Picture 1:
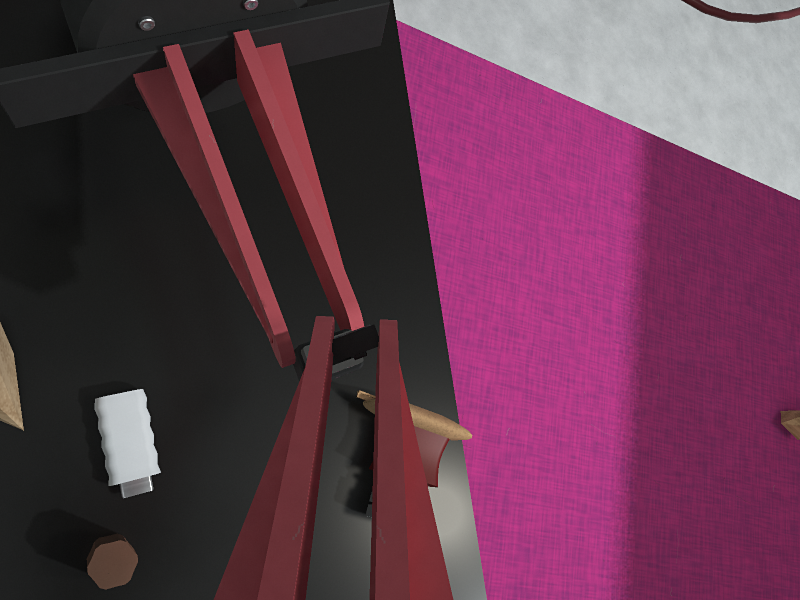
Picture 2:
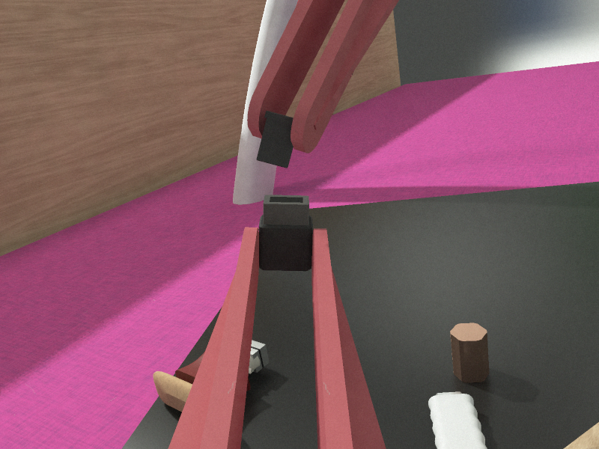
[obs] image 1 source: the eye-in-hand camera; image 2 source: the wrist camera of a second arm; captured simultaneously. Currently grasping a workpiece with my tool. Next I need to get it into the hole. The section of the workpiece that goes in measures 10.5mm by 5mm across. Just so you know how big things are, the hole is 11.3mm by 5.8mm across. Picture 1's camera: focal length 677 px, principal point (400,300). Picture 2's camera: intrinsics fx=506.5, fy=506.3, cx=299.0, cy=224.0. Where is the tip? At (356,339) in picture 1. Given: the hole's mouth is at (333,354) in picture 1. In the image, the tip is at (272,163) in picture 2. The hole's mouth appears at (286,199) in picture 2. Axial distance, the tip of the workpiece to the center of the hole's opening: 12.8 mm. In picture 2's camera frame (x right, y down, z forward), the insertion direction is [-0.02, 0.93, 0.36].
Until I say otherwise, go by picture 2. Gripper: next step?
Swing the workpiece's tail end 14 degrees left and 6 degrees towards the camera, pivoting on its tip. Shift the workpiece 5 mm right and 1 mm away from the camera. Then slide it straight in.
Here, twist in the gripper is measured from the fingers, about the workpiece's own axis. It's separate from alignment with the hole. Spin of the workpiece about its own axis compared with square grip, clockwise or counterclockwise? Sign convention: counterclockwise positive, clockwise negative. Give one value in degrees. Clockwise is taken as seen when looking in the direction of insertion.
23
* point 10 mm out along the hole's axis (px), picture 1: (339,350)
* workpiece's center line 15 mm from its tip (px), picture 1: (355,343)
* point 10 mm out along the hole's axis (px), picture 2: (286,171)
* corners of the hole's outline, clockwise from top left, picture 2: (270,196), (303,197), (303,202), (269,202)
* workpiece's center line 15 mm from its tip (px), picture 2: (283,118)
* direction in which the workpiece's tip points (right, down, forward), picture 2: [-0.26, 0.93, 0.24]
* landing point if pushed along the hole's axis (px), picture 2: (271,200)
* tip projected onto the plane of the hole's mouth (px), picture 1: (348,344)
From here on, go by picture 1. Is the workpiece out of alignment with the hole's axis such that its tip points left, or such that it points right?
right
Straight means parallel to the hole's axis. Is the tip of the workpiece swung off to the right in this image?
Yes.
